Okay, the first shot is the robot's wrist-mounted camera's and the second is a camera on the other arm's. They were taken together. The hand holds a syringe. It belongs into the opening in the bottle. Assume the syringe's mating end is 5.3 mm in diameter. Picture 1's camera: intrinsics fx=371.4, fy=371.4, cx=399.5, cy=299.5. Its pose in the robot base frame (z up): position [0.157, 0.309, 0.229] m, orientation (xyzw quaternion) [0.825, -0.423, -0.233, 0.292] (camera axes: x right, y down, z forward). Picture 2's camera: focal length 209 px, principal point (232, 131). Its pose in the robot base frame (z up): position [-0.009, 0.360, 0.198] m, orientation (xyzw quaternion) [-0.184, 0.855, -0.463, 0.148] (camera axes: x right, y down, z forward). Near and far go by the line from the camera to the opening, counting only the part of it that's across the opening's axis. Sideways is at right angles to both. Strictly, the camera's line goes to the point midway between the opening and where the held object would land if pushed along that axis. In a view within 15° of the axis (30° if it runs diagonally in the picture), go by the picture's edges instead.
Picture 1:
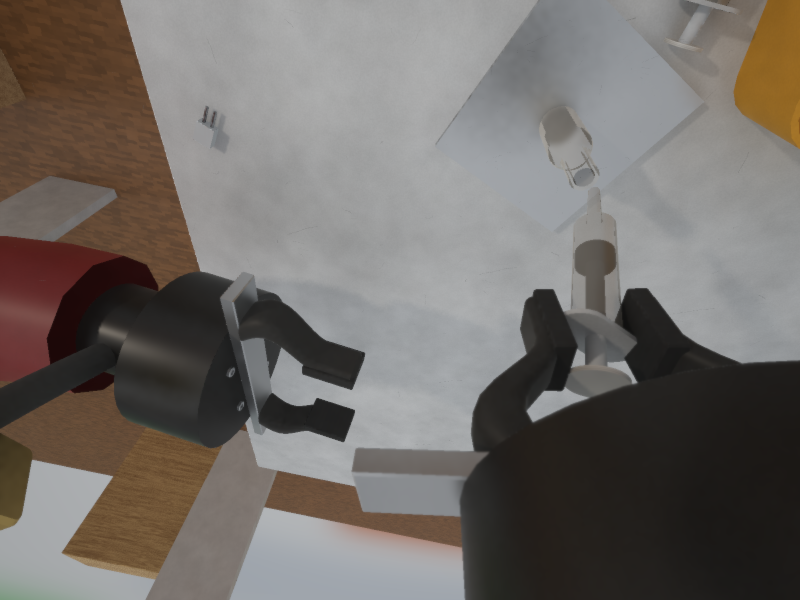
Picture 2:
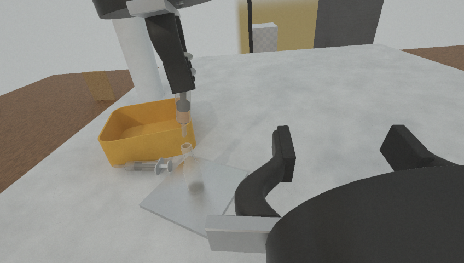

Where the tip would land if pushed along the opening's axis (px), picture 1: (587, 178)
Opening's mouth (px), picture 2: (186, 145)
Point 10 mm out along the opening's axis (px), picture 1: (589, 188)
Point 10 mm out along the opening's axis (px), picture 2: (184, 138)
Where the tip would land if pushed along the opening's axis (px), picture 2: (186, 145)
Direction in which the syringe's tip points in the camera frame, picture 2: [-0.13, 0.77, 0.63]
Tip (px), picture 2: (184, 135)
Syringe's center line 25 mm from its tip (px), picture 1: (594, 234)
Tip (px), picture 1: (593, 191)
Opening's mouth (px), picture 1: (584, 177)
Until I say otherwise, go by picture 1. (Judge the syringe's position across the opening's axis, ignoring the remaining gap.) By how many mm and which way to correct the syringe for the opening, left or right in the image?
1.0 mm left
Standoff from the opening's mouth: 12.0 mm
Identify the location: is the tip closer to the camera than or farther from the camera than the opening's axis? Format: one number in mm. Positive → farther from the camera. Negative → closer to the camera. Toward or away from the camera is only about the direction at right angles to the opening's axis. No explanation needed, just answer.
1.0
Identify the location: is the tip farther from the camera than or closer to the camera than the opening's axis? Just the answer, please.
Farther
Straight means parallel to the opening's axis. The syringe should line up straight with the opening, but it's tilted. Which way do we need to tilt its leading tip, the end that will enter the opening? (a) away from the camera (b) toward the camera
a
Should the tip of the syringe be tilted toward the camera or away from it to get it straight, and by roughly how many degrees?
Away from the camera, 3°
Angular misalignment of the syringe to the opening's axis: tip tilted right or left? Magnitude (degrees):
14° right
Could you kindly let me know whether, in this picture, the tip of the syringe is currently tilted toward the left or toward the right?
The tip is tilted toward the right.
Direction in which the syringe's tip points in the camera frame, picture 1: [0.28, -0.79, 0.55]
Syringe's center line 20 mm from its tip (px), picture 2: (183, 120)
